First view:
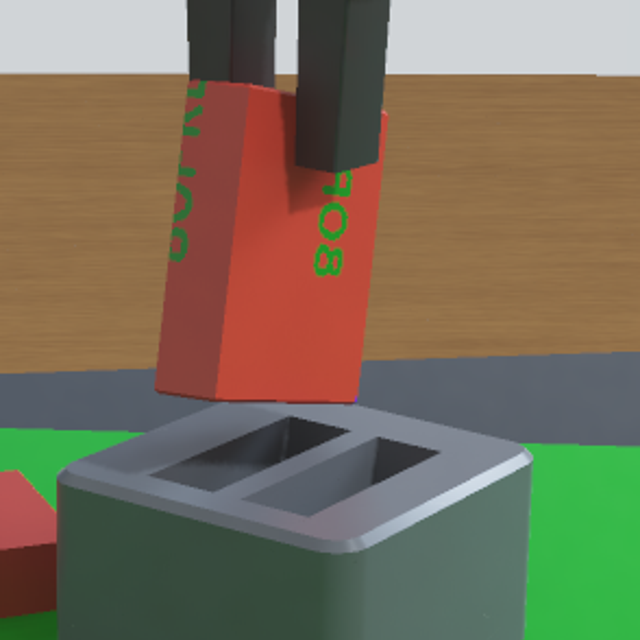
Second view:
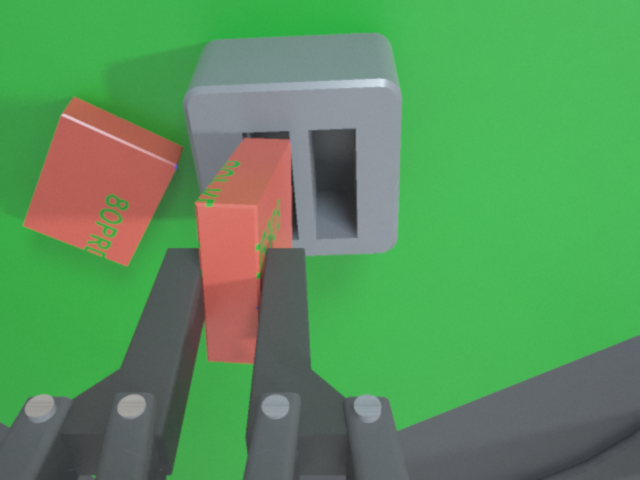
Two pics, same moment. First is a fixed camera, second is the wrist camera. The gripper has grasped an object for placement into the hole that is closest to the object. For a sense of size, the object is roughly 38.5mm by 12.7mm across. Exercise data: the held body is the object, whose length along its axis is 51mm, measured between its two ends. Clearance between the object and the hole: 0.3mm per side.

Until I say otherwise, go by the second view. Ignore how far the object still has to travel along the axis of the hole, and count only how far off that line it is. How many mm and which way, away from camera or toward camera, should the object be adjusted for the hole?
1.2 mm away from the camera.

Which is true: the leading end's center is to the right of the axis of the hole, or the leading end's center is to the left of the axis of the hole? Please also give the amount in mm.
left, 0.2 mm

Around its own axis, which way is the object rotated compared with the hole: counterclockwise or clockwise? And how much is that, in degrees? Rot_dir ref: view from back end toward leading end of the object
clockwise, 3 degrees

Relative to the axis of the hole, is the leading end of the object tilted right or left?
right

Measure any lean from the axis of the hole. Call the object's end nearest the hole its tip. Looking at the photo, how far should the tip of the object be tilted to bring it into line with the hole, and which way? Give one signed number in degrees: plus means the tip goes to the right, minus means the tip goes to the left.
-7°

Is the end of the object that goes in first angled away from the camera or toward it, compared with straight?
away

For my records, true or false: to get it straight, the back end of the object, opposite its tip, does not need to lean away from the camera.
False

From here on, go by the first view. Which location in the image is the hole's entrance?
(253, 452)

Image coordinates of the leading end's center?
(258, 399)

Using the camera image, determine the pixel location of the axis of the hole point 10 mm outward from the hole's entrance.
(254, 395)

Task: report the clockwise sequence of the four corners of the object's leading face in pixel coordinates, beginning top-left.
(158, 393), (298, 396), (351, 404), (214, 402)

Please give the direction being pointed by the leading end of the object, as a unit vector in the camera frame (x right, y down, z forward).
[-0.11, 0.99, 0.01]

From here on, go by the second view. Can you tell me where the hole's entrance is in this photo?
(272, 189)

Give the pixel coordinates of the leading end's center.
(269, 203)

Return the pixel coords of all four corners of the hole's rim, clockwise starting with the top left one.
(241, 132), (289, 130), (299, 240), (257, 241)

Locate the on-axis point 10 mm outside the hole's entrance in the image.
(269, 209)

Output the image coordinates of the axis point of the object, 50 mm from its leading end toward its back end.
(231, 286)

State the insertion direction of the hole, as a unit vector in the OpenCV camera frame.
[0.00, -0.62, 0.78]

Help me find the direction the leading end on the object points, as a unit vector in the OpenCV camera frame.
[0.08, -0.40, 0.91]

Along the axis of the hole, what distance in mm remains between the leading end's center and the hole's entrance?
9.1 mm

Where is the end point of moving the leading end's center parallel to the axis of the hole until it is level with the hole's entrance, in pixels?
(271, 186)

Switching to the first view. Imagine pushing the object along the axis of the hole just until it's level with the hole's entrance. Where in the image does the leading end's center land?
(257, 450)

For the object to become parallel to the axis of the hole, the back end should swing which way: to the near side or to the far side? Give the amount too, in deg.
near side, 14 degrees

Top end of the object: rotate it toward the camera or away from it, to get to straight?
Toward
